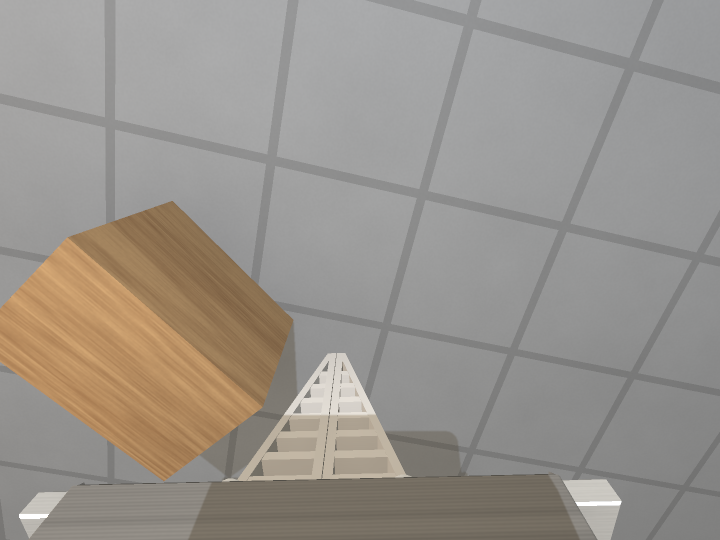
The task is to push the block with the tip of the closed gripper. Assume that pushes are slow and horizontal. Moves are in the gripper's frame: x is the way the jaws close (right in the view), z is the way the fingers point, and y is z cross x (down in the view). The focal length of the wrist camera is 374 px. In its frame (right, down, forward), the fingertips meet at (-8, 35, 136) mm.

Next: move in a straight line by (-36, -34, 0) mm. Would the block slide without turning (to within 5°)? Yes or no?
No
